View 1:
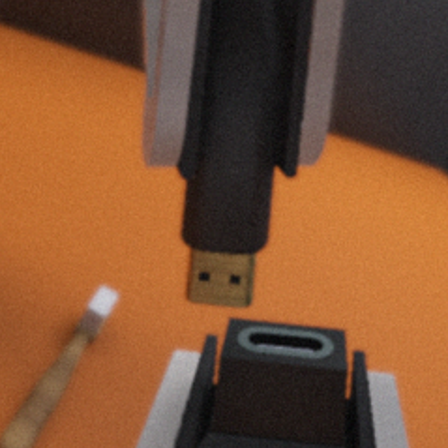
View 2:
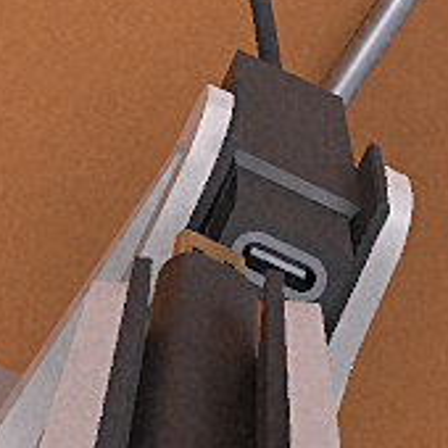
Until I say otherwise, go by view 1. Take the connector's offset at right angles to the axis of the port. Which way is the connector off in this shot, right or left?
It's off to the left.

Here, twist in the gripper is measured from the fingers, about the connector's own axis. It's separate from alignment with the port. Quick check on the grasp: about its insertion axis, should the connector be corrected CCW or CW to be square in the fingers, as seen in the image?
CCW

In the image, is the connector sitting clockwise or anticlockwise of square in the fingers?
clockwise

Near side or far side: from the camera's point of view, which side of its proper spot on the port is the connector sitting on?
Far side
